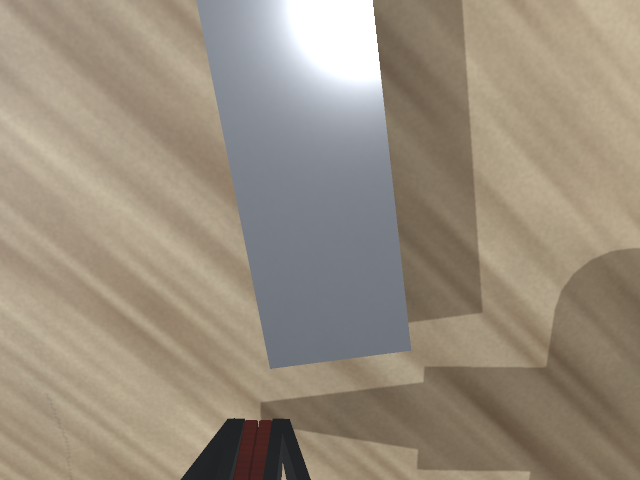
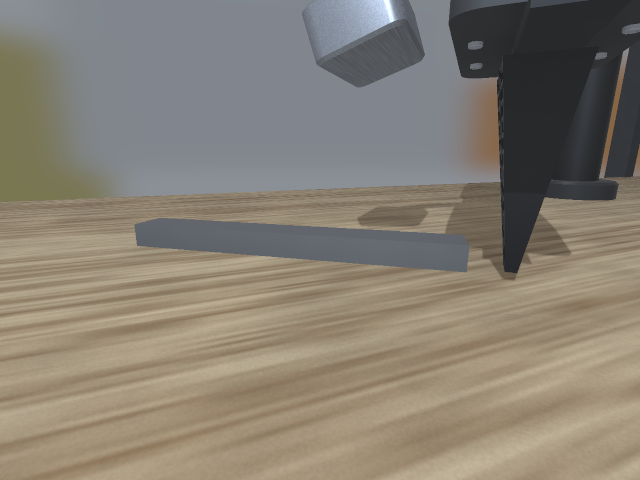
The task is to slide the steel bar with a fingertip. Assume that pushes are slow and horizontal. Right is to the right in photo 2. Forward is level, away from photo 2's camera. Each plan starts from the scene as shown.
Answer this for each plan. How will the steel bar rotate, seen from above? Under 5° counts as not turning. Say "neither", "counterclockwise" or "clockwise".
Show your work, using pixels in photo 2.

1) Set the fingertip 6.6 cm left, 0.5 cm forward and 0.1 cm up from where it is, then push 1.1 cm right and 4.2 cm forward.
Center of mass: (289, 240)
Path: (352, 263) to (366, 240)
Looking along the push, its line passes 4.0 cm right of the center of mass.
Pushing on the right turns it counterclockwise.
Answer: counterclockwise

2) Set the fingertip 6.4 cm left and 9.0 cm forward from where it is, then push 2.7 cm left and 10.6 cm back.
Center of mass: (289, 240)
Path: (345, 226) to (293, 282)
Looking along the push, its line passes 2.1 cm left of the center of mass.
Pushing on the left turns it clockwise.
Answer: clockwise

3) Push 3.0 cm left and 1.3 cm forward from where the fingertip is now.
Center of mass: (289, 240)
Path: (509, 268) to (430, 259)
Looking along the push, its line passes 0.1 cm right of the center of mass.
That leaves almost no lever to turn it.
Answer: neither

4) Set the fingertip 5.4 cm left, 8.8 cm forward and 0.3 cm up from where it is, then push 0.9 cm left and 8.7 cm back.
Center of mass: (289, 240)
Path: (360, 222) to (361, 261)
Looking along the push, its line passes 3.9 cm left of the center of mass.
Pushing on the left turns it clockwise.
Answer: clockwise

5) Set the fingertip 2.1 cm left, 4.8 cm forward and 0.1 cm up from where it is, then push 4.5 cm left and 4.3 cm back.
Center of mass: (289, 240)
Path: (428, 239) to (354, 262)
Looking along the push, its line passes 4.8 cm left of the center of mass.
Pushing on the left turns it clockwise.
Answer: clockwise

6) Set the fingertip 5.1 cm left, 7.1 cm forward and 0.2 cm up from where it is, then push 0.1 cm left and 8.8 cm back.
Center of mass: (289, 240)
Path: (368, 228) to (396, 278)
Looking along the push, its line passes 4.6 cm left of the center of mass.
Pushing on the left turns it clockwise.
Answer: clockwise
